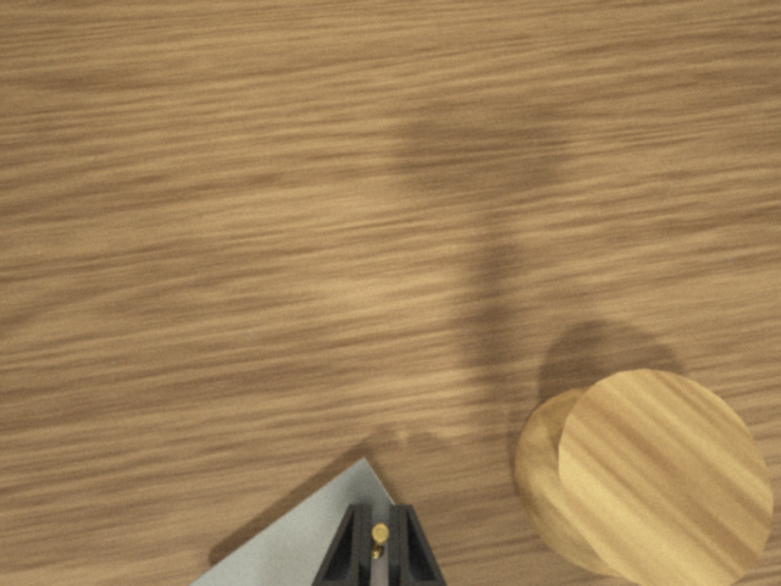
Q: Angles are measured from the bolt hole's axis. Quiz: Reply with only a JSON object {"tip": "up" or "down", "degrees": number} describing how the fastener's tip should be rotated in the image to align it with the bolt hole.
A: {"tip": "up", "degrees": 19}

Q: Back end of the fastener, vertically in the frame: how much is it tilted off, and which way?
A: 19°, up

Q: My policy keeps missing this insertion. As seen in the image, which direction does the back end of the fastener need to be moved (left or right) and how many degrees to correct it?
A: Left, 4 degrees

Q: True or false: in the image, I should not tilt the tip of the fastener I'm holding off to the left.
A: True

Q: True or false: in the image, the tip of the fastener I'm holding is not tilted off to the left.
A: False
